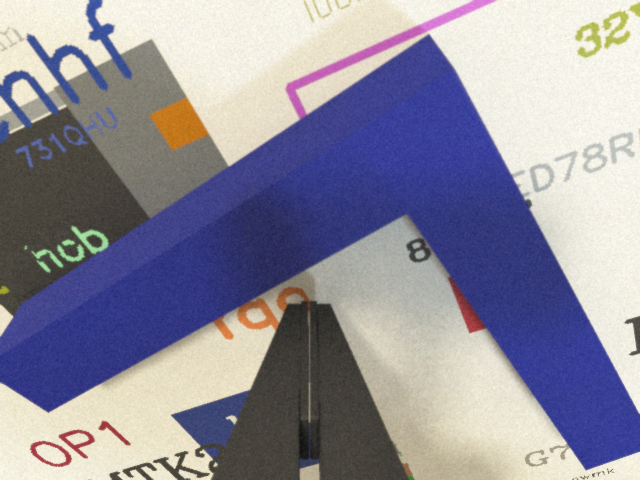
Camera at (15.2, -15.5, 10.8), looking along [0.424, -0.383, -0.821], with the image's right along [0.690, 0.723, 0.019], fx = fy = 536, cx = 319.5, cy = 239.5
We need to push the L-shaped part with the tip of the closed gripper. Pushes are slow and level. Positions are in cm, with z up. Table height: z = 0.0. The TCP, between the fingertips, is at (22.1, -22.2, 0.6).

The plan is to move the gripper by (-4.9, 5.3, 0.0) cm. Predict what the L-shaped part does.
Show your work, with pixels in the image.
The push goes from (309, 320) to (328, 27).
In the image, it goes mostly up.
The center of mass is at (373, 281). Projected to the push's height, it's at (371, 267).
The push's line passes left of the center of mass.
Pushing up, left of the center of mass, turns it clockwise.
Answer: It slides, and turns clockwise by about 30° (seen from above).

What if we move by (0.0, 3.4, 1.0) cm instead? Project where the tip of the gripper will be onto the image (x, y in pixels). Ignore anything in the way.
(420, 271)

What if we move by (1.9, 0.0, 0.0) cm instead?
(356, 356)

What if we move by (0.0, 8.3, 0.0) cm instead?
(603, 107)
